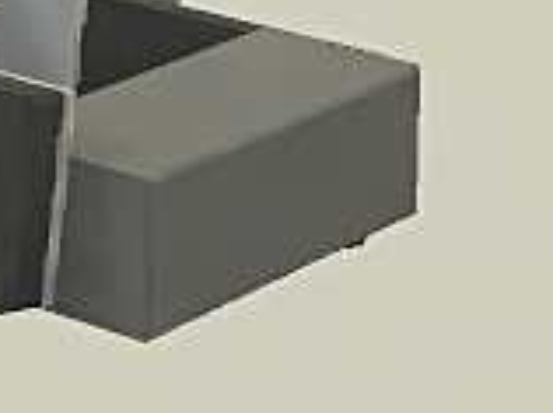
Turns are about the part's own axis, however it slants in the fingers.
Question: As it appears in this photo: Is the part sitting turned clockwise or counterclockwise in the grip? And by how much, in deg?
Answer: counterclockwise, 10°
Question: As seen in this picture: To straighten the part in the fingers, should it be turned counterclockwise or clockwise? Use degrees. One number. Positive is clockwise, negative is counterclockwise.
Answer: +10
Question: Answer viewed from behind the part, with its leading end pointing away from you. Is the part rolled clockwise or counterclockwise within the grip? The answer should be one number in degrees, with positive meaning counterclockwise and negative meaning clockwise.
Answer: -10
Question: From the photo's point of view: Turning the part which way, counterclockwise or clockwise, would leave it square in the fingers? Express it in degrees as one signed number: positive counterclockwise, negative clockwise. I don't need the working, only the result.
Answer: -10
